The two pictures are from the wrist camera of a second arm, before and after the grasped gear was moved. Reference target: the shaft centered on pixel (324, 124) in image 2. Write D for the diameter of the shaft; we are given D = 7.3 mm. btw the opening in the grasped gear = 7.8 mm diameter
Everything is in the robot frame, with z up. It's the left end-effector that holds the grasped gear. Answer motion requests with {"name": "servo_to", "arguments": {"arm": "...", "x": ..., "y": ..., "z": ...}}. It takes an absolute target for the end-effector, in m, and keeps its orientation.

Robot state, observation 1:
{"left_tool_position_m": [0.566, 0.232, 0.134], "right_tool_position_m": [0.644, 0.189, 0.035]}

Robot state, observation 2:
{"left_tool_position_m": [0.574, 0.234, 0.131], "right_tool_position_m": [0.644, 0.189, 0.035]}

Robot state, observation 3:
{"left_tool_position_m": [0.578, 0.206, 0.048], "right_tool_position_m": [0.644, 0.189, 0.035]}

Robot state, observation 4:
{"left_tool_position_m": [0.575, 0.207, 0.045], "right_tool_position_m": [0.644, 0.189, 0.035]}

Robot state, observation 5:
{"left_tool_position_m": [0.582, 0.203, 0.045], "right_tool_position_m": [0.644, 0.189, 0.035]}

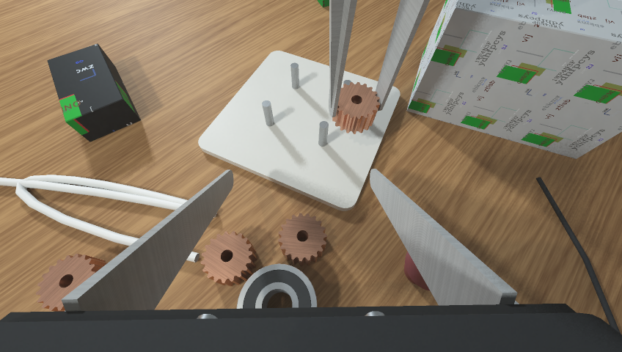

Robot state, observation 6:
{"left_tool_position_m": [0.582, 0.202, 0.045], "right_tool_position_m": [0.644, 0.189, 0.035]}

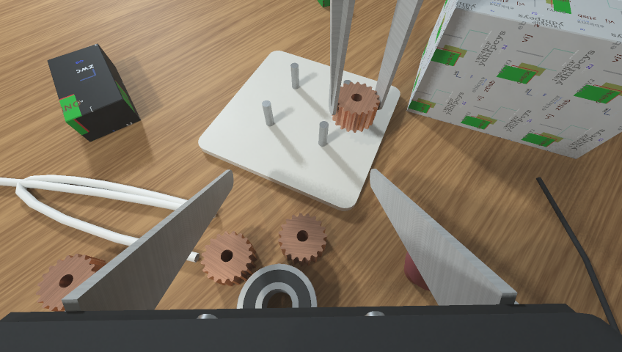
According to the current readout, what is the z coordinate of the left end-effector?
0.045
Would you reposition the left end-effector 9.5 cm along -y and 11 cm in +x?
{"name": "servo_to", "arguments": {"arm": "left", "x": 0.692, "y": 0.107, "z": 0.045}}
